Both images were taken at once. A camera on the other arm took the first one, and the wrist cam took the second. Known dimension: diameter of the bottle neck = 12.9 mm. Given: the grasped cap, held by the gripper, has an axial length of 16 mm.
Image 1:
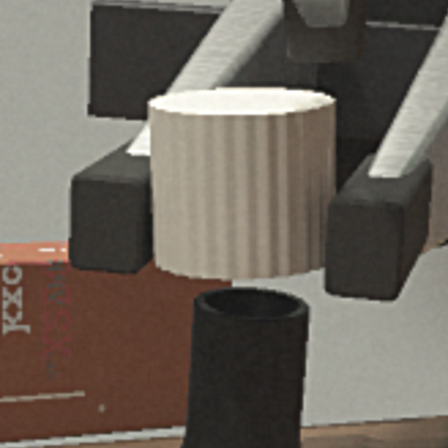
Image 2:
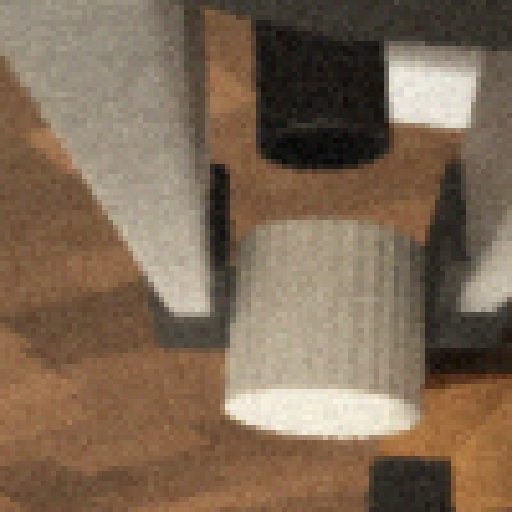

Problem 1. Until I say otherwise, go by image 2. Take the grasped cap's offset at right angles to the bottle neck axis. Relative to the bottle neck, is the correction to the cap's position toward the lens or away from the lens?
Toward the lens

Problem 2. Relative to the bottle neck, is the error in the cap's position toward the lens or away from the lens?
Away from the lens

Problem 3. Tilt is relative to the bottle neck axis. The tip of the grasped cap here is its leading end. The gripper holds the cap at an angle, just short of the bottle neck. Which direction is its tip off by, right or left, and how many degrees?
Right, 5 degrees

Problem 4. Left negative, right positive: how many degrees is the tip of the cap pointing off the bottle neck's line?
5°

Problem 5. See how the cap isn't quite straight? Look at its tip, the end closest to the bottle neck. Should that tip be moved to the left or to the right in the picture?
Left
